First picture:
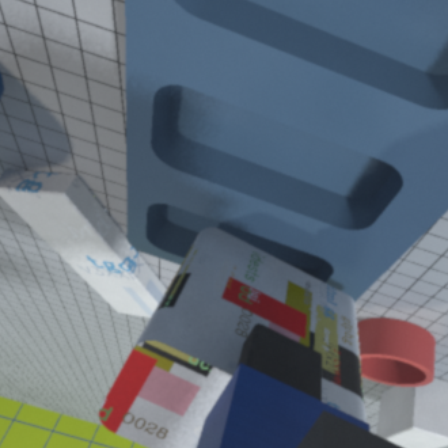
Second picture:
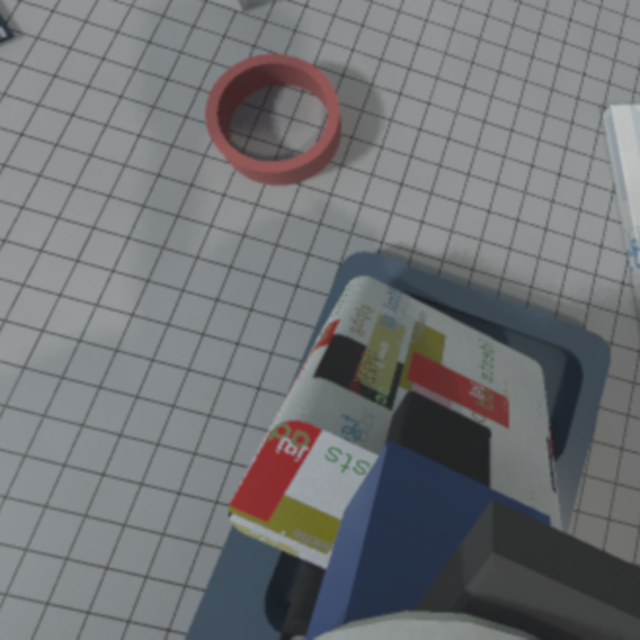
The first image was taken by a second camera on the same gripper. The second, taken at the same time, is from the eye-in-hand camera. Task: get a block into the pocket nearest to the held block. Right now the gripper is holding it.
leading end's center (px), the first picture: [265, 294]
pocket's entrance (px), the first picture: [237, 254]
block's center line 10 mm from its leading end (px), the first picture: [261, 312]
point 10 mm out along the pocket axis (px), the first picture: [227, 280]
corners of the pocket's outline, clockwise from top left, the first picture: [147, 197], [340, 264], [311, 300], [145, 244]
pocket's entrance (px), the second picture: [470, 378]
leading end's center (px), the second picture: [430, 359]
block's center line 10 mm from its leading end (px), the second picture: [426, 381]
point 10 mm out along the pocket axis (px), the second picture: [476, 380]
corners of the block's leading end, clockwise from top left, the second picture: [356, 269], [549, 368], [498, 441], [310, 350]
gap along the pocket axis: 10 mm
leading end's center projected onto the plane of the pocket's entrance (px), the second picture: [427, 358]
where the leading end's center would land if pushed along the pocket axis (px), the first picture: [273, 268]

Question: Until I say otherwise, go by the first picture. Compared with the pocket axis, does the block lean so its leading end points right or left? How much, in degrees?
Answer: left, 1°

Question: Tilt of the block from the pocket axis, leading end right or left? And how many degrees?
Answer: left, 1°

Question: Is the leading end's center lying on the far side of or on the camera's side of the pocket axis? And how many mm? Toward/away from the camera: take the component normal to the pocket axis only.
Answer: far side, 2 mm

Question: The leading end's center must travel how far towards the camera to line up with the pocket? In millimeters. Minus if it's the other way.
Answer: 2

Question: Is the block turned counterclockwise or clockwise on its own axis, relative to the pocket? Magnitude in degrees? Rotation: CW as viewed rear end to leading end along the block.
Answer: clockwise, 8°

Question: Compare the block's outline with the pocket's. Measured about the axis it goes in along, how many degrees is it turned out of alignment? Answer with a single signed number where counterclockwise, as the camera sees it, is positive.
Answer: -8 degrees

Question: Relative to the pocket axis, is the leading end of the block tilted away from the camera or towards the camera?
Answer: away

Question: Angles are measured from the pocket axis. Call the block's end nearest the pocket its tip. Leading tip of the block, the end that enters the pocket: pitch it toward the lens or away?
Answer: Toward the lens

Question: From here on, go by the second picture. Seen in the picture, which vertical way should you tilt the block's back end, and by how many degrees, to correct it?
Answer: Up, 32°

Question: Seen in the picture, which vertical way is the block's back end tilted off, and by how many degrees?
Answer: Down, 32°

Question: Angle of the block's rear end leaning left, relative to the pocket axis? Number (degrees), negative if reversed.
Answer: 10
